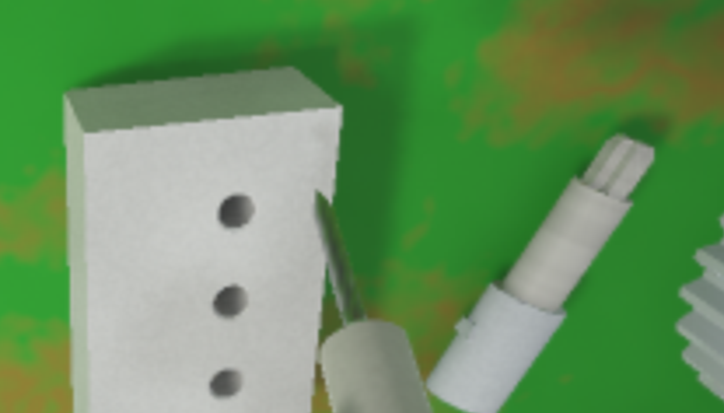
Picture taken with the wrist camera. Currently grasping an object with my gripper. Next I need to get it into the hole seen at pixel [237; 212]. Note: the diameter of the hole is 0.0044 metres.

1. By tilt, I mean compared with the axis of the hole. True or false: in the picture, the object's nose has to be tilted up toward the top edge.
False
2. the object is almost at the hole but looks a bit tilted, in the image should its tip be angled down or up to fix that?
its tip should be angled down.
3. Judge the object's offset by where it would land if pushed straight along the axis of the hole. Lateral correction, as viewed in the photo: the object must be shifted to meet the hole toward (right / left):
Left
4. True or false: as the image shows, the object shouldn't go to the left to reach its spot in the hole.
False
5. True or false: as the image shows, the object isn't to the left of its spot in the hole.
True
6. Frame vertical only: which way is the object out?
Toward the top
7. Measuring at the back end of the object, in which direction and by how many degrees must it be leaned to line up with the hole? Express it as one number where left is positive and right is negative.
-3°
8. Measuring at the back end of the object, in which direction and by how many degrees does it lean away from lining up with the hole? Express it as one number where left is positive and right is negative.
+3°
